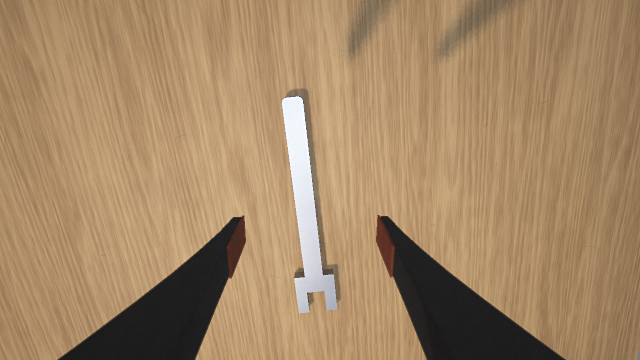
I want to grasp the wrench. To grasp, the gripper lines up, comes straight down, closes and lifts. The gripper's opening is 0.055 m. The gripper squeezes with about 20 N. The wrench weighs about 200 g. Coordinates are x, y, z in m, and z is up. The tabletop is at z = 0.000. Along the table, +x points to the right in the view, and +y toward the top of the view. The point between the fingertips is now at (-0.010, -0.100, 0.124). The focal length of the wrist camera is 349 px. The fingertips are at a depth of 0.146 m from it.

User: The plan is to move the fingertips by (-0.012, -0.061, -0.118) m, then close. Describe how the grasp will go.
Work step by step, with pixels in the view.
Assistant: Open fingertips: (262, 237) and (331, 236)
Their height above the table: 0.006 m
Way in: clear.
The fingers overlap it by 0.003 m from their tips.
Width at the pads: 0.014 m
Once gripped, the pads press on it head-on.
Weight: about 200 g
Center of mass: (307, 221), 0.012 m horizontally from the middle of where it's gripped
The pads can hold that.
Answer: It's held firmly, and lifts cleanly.

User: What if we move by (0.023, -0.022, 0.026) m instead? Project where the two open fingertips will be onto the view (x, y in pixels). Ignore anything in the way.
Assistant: (299, 314) and (448, 312)

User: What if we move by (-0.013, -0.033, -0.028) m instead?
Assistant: (234, 264) and (339, 263)

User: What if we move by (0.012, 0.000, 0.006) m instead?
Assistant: (272, 235) and (408, 234)

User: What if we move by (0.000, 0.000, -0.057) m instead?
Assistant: (263, 187) and (358, 186)

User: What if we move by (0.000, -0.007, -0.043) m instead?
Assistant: (260, 207) and (361, 207)

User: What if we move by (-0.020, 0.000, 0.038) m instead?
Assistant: (159, 281) and (336, 279)

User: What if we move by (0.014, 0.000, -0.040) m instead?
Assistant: (286, 196) and (389, 196)

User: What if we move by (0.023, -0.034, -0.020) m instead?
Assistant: (302, 274) and (411, 273)
